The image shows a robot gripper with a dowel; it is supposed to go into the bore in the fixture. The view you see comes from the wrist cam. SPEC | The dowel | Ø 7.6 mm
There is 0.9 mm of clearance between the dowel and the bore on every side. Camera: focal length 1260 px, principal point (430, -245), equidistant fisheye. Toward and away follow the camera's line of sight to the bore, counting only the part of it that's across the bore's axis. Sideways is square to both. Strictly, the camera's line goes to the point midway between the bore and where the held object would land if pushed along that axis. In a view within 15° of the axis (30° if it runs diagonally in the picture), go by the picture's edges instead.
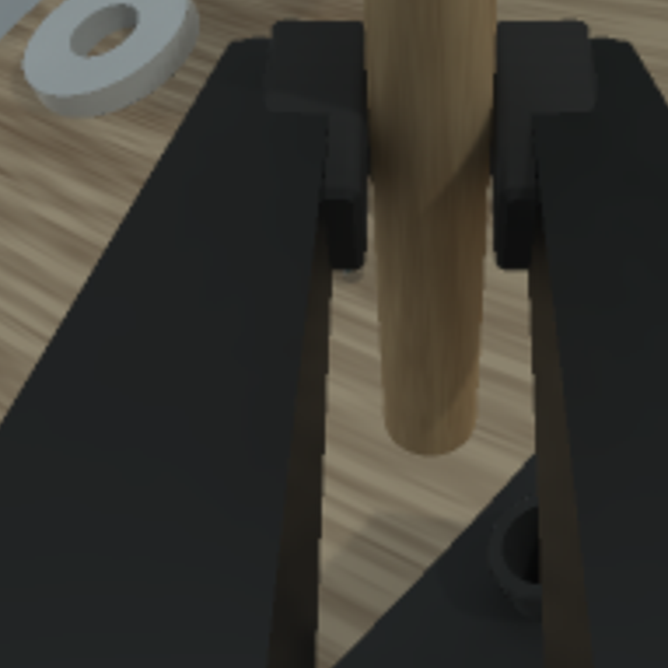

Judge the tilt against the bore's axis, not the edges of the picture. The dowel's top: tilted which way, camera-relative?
Toward the camera.

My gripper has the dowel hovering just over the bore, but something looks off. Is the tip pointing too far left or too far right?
Too far left.

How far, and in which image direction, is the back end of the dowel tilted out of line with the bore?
15.9° to the right

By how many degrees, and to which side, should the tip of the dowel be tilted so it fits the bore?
15.9° to the right

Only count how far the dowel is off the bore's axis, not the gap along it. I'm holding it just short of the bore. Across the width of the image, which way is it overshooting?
To the left.

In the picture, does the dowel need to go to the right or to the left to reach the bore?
It needs to go to the right.

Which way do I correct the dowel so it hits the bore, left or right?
right
